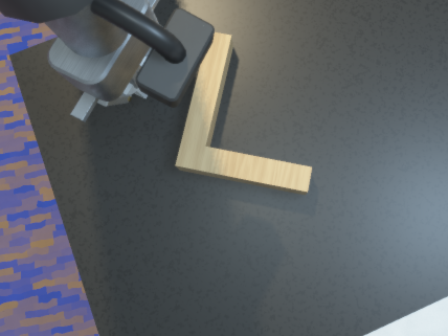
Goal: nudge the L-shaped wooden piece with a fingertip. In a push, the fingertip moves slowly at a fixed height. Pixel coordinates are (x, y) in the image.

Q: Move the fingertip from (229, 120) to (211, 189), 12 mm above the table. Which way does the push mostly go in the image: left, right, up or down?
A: down

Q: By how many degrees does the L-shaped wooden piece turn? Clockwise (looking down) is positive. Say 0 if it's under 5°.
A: 0
